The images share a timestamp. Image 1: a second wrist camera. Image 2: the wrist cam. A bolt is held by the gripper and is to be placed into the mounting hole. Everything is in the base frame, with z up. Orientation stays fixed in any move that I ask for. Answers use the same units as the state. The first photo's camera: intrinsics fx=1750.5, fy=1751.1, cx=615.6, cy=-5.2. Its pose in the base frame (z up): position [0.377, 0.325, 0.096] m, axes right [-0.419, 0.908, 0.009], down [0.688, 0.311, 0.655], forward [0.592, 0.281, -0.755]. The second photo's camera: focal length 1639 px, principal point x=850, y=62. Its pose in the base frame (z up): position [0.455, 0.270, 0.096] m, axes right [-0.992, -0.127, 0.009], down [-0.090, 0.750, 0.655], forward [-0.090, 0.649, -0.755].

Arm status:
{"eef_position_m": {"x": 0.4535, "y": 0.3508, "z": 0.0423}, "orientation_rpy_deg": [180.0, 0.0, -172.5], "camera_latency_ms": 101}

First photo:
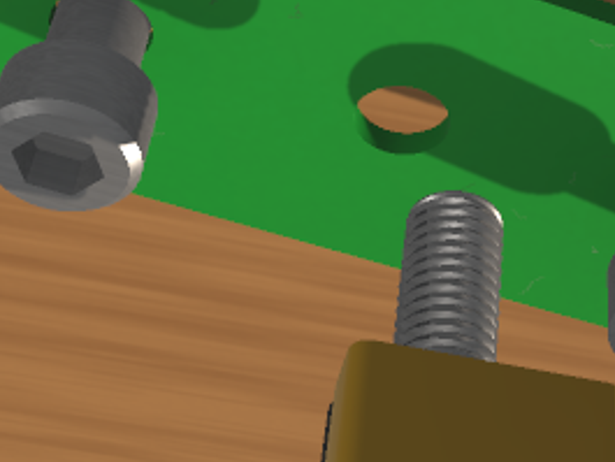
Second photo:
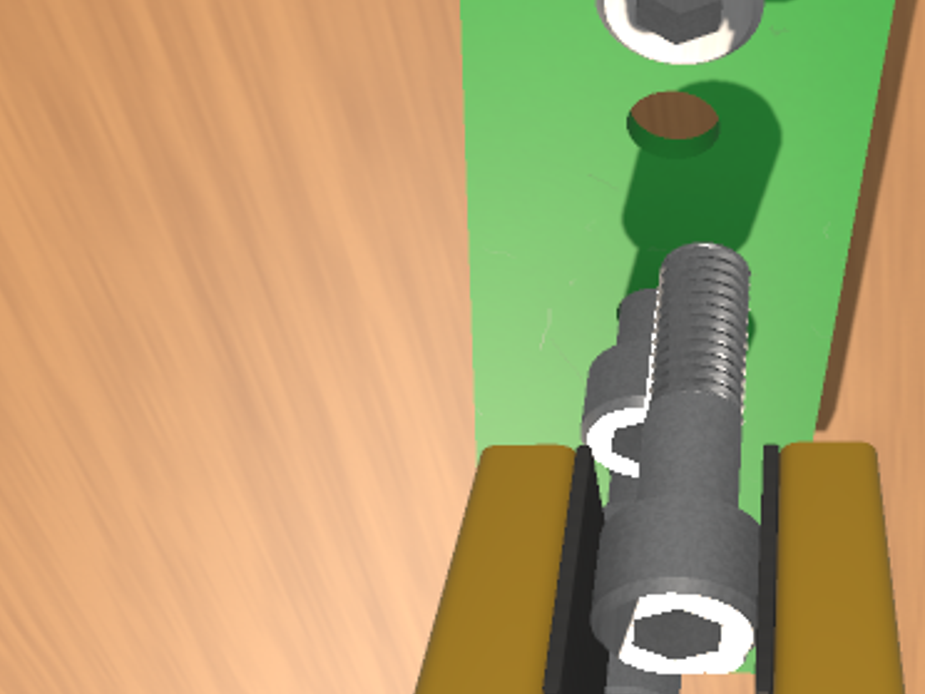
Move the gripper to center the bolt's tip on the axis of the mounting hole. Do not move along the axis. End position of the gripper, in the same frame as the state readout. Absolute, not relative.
{"x": 0.4565, "y": 0.3476, "z": 0.0423}
